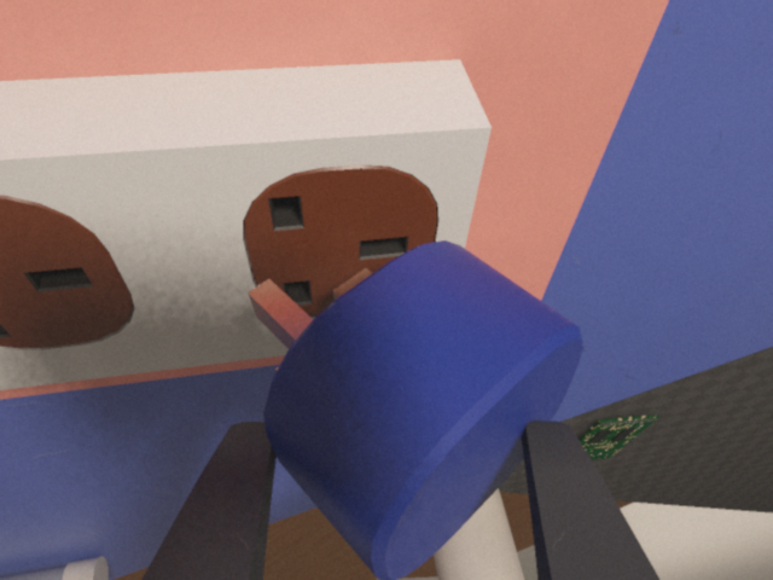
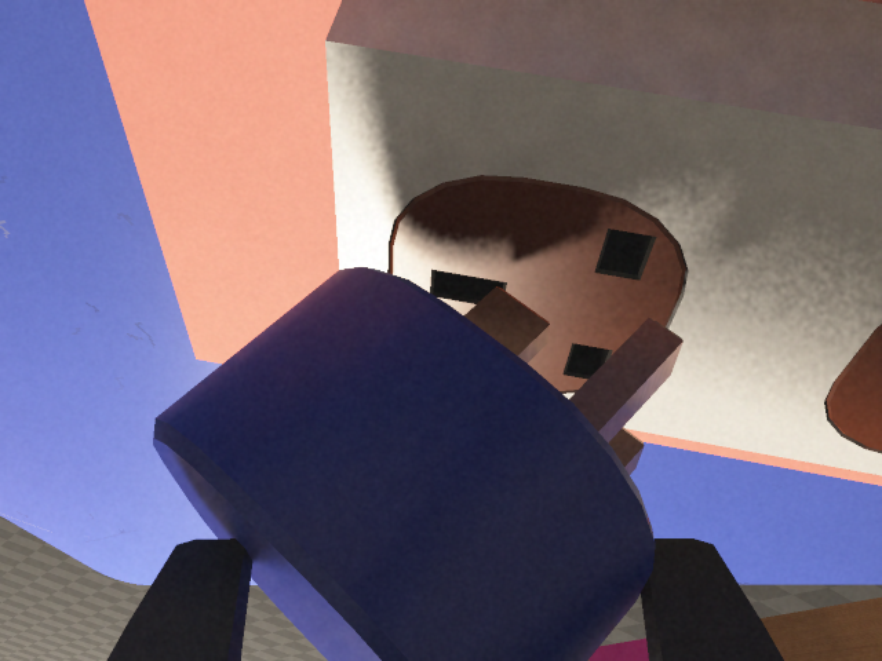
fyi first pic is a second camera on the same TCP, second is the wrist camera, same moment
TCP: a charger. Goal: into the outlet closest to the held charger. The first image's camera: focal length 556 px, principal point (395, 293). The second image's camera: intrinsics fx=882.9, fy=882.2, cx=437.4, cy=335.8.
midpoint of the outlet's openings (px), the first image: (344, 252)
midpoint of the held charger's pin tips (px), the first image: (317, 306)
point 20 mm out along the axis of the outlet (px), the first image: (358, 341)
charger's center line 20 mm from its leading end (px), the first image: (392, 374)
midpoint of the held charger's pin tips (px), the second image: (575, 349)
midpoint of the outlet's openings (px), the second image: (527, 300)
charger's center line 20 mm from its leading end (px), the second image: (455, 468)
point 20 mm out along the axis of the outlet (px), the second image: (505, 441)
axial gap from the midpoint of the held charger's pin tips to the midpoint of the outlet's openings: 9.0 mm
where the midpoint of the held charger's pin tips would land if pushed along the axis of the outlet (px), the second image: (582, 288)
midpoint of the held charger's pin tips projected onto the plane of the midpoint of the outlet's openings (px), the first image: (313, 269)
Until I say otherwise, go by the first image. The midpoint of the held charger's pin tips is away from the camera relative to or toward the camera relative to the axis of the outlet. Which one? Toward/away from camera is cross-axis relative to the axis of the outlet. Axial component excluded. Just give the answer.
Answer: away
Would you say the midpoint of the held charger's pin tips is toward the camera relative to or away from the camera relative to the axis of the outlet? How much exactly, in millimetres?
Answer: away, 3.8 mm
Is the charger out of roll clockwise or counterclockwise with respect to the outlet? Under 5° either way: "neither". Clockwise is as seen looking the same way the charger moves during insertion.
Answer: neither
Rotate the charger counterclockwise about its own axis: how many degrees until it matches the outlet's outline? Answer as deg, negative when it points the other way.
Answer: -4
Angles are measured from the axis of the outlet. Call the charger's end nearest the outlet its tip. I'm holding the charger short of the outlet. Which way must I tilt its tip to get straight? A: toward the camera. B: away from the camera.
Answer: A
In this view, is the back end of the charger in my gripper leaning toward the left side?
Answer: No
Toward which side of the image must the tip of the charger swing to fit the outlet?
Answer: Right
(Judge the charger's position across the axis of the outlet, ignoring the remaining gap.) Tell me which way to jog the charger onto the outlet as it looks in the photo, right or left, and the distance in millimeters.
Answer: Right, 6.2 millimeters
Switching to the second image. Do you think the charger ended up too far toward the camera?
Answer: Yes
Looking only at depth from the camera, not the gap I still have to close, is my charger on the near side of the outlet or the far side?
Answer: It's on the near side.
